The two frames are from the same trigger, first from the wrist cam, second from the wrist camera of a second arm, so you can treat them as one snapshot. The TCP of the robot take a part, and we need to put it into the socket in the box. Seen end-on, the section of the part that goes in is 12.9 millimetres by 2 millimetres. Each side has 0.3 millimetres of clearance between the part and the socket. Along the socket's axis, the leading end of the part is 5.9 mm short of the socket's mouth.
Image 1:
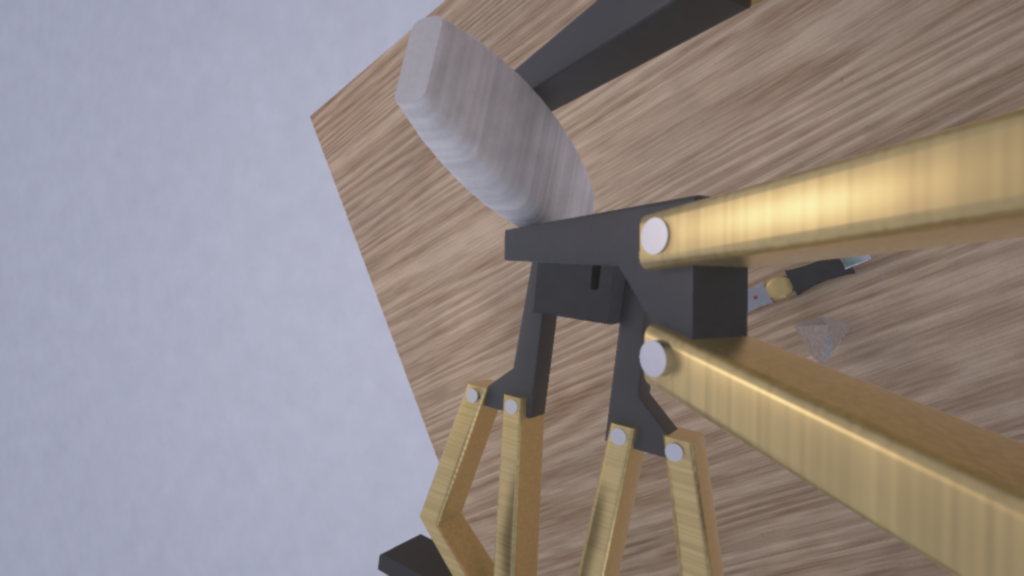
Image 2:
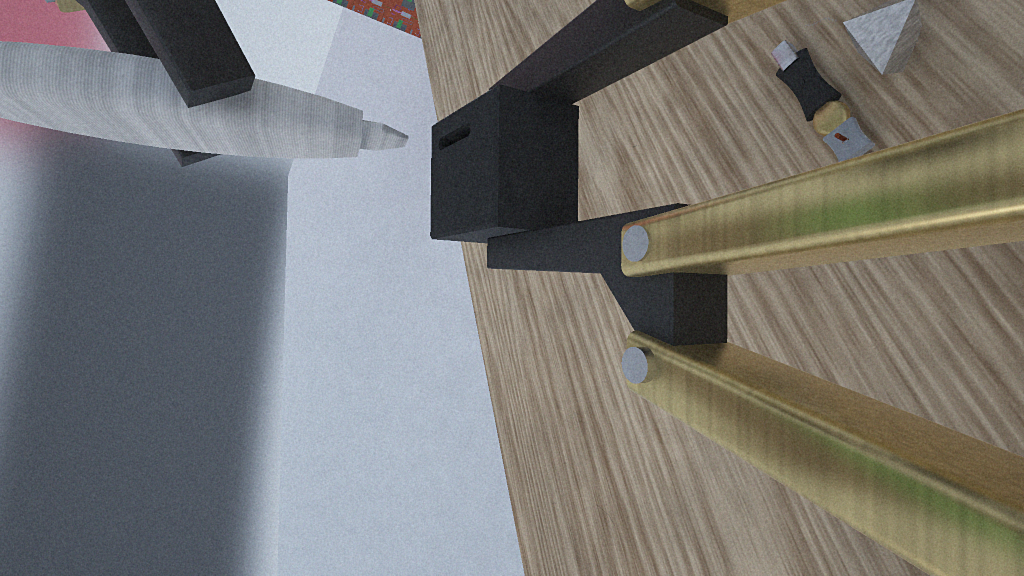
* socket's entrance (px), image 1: (596, 265)
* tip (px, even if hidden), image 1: (592, 228)
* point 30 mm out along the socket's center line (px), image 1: (542, 260)
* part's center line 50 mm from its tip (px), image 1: (498, 136)
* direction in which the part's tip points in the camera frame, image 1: [0.47, 0.24, 0.85]
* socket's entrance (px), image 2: (453, 137)
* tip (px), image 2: (406, 141)
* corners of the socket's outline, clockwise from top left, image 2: (438, 138), (470, 121), (470, 135), (438, 151)
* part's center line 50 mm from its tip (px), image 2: (110, 100)
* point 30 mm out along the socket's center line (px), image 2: (288, 104)
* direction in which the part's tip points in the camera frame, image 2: [0.94, 0.05, 0.34]
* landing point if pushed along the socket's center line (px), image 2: (432, 146)
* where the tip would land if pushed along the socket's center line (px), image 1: (601, 231)
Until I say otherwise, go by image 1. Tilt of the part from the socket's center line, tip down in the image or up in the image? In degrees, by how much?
down, 14 deg
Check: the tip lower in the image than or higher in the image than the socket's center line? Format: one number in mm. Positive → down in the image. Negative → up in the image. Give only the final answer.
-9.5
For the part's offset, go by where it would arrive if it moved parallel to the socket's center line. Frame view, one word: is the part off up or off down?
up
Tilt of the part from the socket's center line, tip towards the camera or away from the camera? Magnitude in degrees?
away, 1 deg
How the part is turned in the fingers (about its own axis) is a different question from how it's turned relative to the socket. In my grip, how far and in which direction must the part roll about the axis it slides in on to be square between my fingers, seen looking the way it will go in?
4° counterclockwise
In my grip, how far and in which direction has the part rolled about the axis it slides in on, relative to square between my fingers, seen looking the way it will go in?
4° clockwise
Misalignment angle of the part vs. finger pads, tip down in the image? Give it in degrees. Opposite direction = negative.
14
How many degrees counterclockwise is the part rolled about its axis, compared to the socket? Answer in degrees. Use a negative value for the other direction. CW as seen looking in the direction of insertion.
2
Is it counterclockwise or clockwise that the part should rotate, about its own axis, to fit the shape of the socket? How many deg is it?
clockwise, 2 deg
